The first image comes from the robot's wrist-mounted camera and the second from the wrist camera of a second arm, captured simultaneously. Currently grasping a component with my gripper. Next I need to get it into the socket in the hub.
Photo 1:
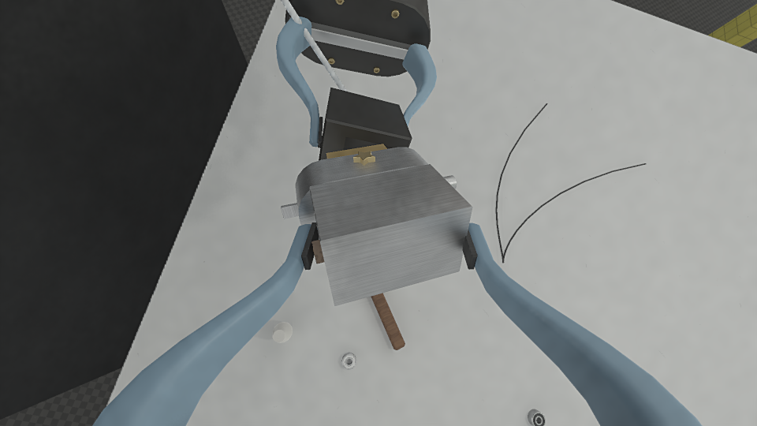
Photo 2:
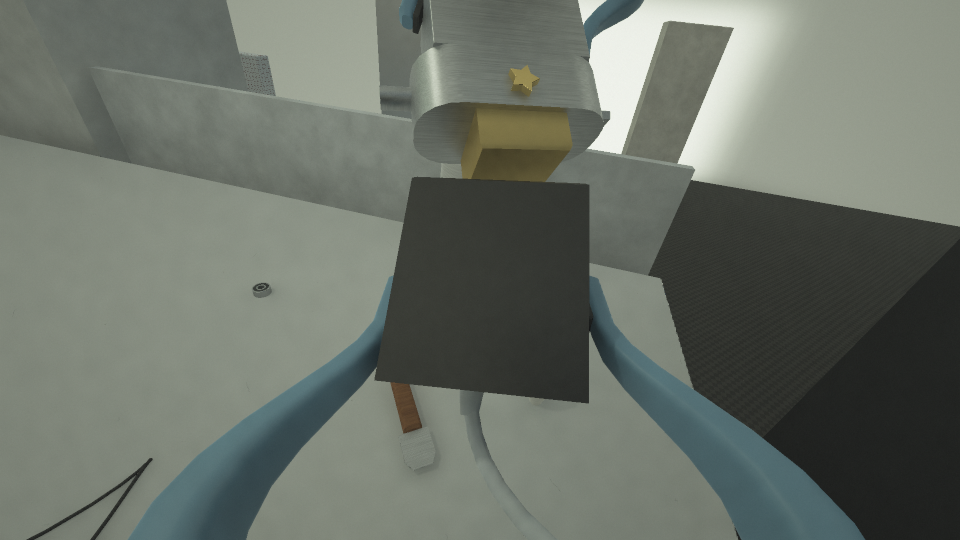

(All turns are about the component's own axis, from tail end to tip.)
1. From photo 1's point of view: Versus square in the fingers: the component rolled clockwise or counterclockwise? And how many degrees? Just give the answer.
Counterclockwise, 0.6°
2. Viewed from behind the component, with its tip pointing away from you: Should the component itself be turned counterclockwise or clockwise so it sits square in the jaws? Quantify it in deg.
Clockwise, 0.6°
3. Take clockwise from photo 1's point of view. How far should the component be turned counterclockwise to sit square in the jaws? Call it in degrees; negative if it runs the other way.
-0.6
